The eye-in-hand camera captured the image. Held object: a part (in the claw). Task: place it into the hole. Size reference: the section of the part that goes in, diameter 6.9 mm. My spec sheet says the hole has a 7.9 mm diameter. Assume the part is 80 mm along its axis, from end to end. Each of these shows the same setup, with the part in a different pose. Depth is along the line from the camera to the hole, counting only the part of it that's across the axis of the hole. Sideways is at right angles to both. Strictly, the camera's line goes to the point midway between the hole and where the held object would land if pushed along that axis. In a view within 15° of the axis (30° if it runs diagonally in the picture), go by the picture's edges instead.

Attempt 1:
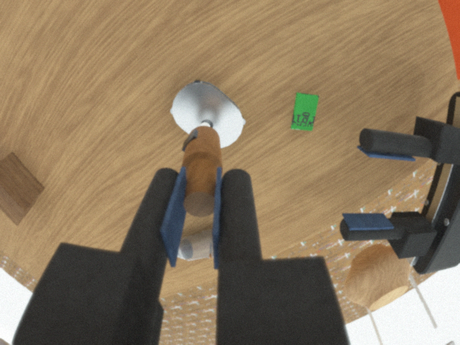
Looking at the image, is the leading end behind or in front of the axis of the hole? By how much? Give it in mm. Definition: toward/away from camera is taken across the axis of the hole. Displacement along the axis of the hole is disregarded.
behind, 1 mm
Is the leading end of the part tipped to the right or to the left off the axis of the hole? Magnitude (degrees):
left, 2°
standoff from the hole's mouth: 2 mm

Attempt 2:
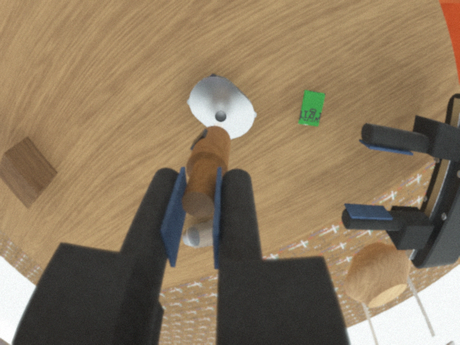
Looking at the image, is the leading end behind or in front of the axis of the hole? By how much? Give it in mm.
behind, 3 mm
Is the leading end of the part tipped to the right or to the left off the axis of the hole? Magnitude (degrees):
right, 3°
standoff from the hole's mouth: 16 mm

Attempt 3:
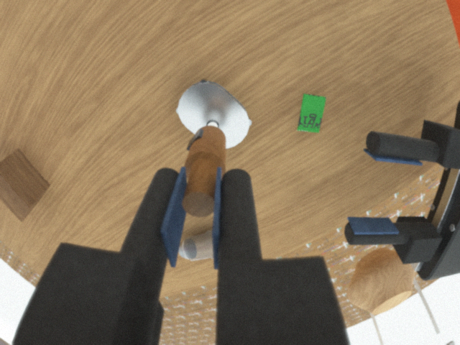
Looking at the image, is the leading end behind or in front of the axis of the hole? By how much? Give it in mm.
0 mm
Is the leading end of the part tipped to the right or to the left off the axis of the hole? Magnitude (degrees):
0°
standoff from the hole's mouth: 1 mm

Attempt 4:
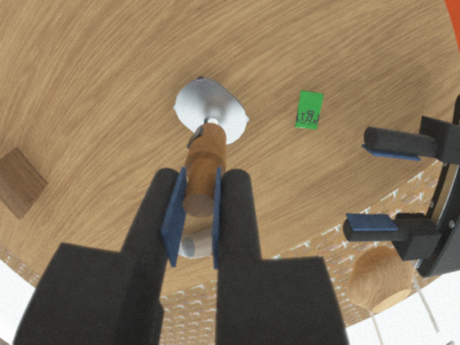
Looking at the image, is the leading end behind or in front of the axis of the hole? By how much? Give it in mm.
in front, 1 mm
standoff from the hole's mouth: 2 mm

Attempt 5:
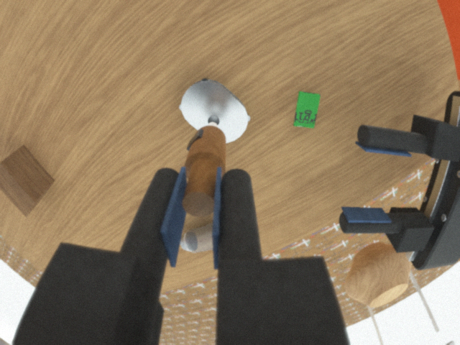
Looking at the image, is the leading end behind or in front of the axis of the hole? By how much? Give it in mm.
0 mm
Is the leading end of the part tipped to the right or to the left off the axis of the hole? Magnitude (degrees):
0°
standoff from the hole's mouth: 12 mm

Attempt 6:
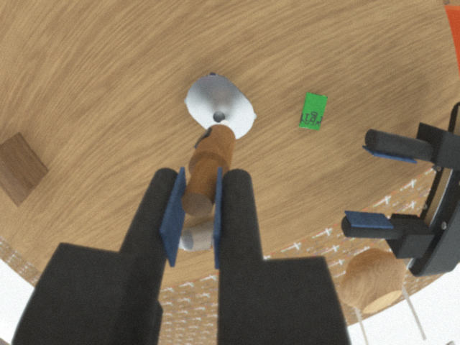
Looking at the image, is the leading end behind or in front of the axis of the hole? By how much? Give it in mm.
behind, 2 mm
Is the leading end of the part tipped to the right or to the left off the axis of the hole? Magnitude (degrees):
right, 6°
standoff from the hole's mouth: 9 mm

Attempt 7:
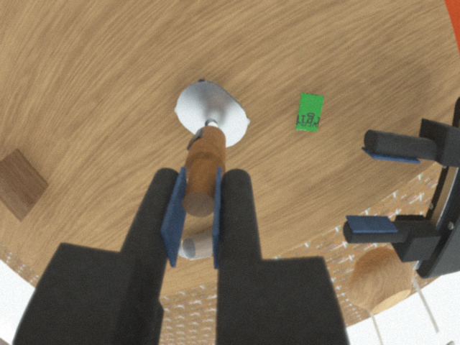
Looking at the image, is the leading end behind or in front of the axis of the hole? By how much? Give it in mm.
behind, 1 mm
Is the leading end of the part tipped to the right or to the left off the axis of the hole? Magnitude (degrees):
0°
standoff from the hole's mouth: 2 mm

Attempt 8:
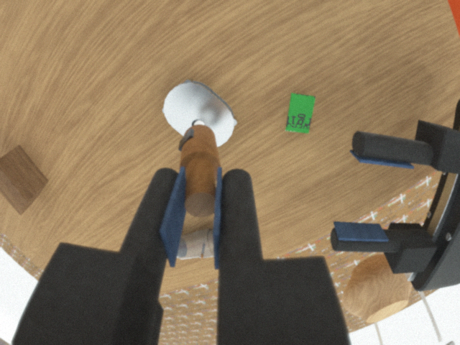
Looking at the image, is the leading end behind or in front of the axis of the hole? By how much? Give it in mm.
in front, 1 mm
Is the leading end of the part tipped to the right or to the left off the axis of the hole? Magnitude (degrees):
left, 9°
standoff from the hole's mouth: 2 mm
